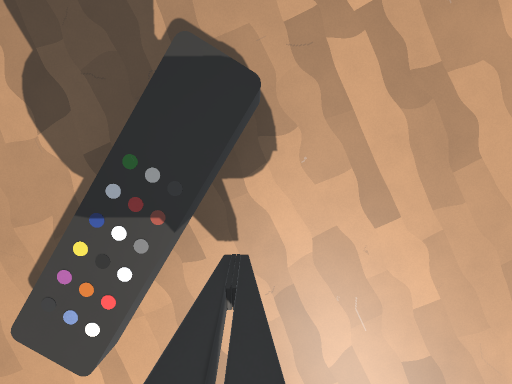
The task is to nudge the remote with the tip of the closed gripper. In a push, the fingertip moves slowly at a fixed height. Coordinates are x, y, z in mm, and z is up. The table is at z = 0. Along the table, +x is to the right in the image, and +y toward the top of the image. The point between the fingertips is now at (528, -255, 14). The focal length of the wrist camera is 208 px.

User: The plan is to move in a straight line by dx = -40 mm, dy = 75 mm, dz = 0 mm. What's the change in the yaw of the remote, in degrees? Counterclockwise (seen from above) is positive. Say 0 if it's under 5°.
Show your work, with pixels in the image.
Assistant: The push goes from (236, 263) to (151, 109).
In the image, it goes mostly up.
The center of mass is at (142, 209). Projected to the push's height, it's at (136, 210).
The push's line passes right of the center of mass.
Pushing up, right of the center of mass, turns it counterclockwise.
Answer: 27

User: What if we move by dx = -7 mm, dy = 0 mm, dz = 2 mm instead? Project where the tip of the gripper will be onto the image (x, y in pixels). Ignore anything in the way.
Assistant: (222, 264)

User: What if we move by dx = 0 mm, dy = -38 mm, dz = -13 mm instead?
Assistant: (239, 319)

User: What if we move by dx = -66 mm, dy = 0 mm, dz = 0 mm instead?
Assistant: (103, 263)
